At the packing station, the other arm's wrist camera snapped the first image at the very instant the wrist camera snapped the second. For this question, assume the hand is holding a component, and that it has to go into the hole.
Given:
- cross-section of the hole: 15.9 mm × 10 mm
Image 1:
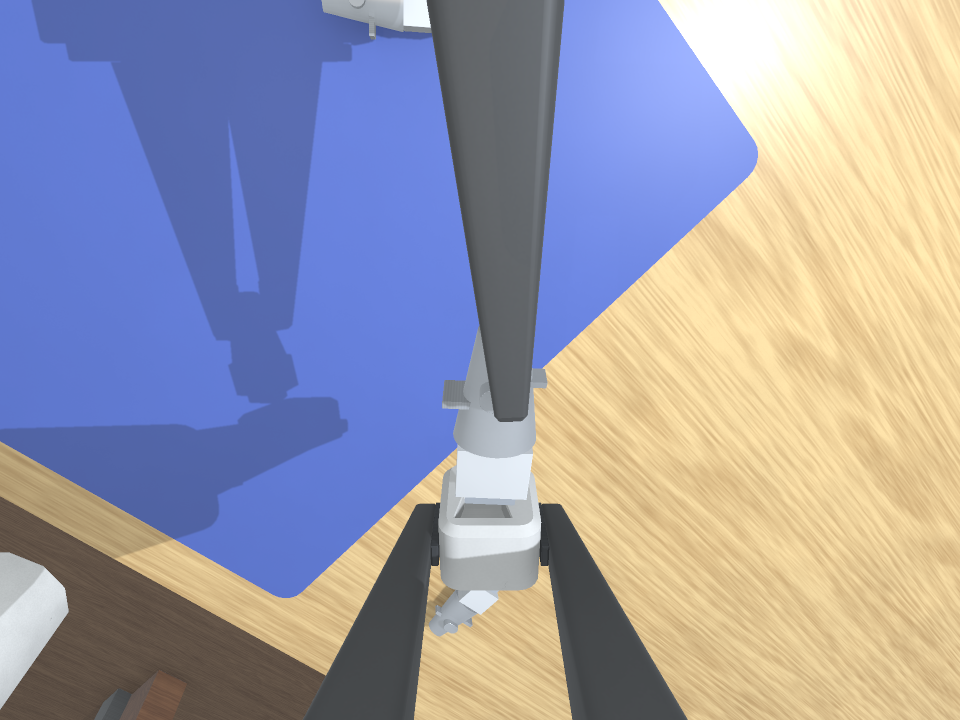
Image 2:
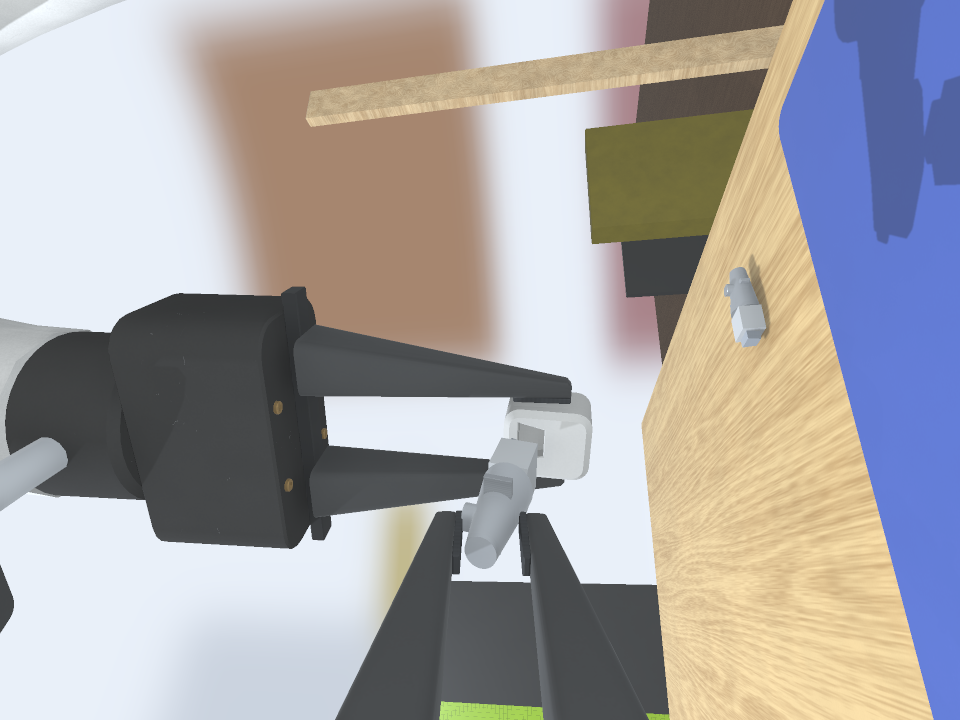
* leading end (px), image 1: (489, 493)
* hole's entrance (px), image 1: (482, 505)
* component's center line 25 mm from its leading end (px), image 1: (495, 424)
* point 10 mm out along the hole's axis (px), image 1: (482, 476)
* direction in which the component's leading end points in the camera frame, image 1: [-0.05, 0.84, 0.54]
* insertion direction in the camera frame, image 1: [0.00, 0.91, 0.41]
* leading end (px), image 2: (522, 454)
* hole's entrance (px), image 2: (530, 442)
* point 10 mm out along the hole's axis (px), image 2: (528, 456)
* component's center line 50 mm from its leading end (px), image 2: (483, 546)
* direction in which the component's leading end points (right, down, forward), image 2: [0.30, -0.40, 0.87]
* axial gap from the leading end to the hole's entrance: 6.3 mm
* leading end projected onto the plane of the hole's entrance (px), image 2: (523, 446)
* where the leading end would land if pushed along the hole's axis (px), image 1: (489, 511)
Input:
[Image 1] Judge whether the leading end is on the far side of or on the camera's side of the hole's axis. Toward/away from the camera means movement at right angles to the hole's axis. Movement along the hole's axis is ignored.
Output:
camera's side
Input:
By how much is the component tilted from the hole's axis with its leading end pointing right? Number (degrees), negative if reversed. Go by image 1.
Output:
-3.2
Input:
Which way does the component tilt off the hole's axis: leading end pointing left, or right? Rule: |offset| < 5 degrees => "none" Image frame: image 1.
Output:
none
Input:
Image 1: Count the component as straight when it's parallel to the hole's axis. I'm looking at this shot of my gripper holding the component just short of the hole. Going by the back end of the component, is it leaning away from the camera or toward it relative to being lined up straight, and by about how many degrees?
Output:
Toward the camera, 8.2°
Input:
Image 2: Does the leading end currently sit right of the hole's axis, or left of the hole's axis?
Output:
left
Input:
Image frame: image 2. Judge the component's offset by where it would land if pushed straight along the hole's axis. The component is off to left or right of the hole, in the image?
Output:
Left
